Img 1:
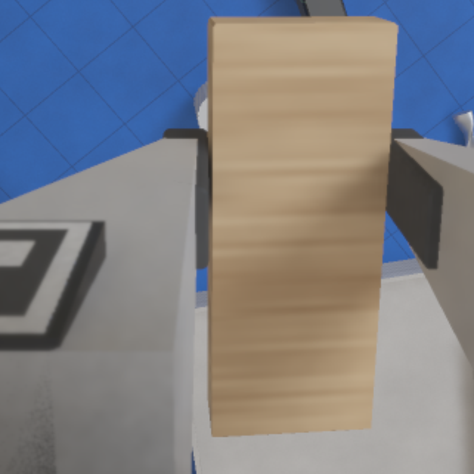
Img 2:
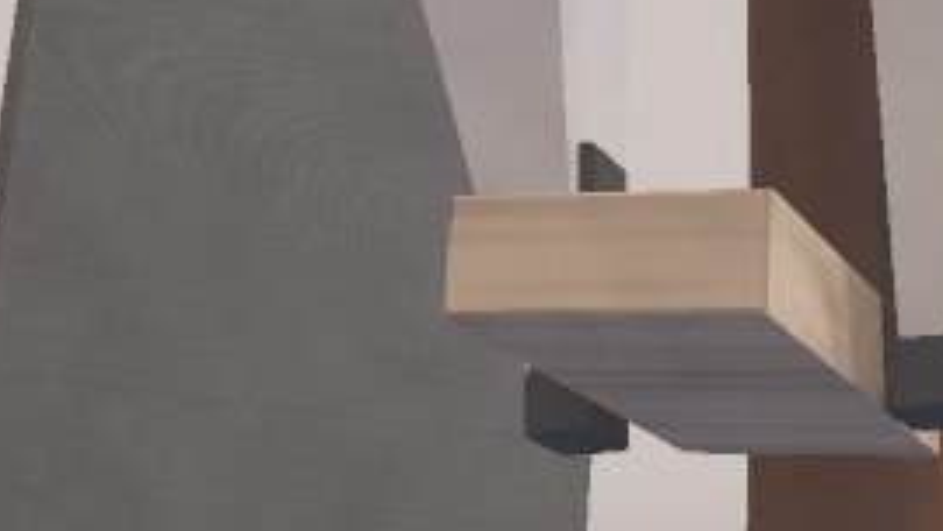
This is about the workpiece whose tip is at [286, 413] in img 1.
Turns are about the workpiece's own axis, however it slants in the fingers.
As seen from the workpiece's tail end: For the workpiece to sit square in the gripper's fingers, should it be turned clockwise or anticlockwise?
Clockwise
